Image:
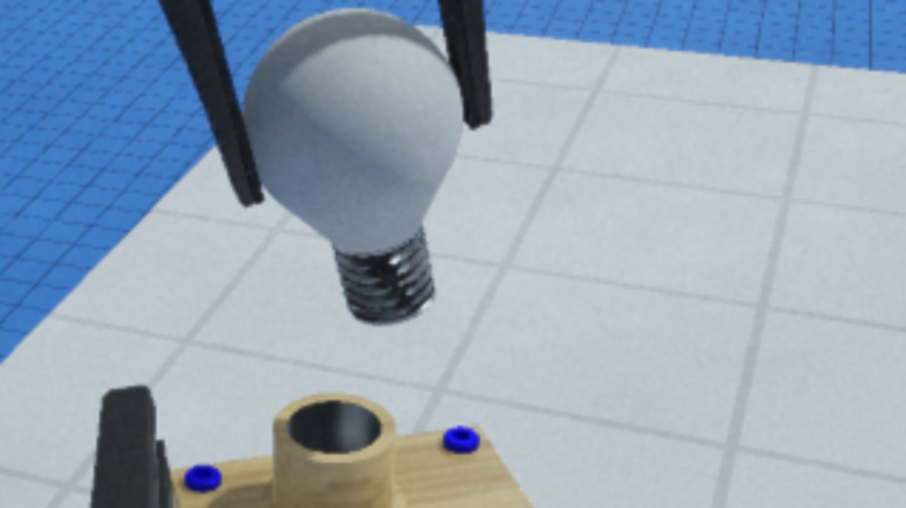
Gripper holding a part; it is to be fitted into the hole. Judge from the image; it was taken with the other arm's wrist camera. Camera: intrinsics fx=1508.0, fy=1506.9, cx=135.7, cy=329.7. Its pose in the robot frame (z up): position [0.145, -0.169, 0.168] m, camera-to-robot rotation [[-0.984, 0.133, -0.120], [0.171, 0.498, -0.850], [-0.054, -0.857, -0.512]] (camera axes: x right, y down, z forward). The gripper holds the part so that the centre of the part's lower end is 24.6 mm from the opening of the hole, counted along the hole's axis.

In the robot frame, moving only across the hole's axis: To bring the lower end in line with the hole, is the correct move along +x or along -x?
+x
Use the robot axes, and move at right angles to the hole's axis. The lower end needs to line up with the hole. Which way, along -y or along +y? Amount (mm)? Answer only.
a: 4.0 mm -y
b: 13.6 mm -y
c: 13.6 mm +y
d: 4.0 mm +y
a
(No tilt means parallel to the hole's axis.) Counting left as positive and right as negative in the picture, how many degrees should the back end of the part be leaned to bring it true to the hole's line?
-12°
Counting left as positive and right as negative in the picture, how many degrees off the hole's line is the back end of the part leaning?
12°
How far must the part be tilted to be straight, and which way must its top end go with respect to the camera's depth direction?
7 degrees, top end away from the camera
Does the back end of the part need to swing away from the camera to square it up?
Yes
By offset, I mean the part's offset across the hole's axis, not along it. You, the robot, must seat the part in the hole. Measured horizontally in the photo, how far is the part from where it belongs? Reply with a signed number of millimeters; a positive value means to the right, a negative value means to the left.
+8.4 mm
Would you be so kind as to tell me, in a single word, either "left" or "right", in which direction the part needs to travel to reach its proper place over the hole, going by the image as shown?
left
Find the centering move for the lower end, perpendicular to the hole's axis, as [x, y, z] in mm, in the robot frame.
[7.5, -4.0, 0.0]
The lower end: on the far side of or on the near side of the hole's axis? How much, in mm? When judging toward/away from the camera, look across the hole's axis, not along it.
near side, 1.5 mm
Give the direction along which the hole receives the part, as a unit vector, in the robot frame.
[0.00, 0.00, -1.00]
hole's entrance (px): [334, 426]
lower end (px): [391, 300]
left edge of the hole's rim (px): [286, 424]
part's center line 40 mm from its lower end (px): [339, 69]
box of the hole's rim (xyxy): [287, 400, 382, 454]
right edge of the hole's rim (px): [382, 428]
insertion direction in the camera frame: [0.05, 0.86, 0.51]
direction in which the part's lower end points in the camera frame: [0.27, 0.78, 0.56]
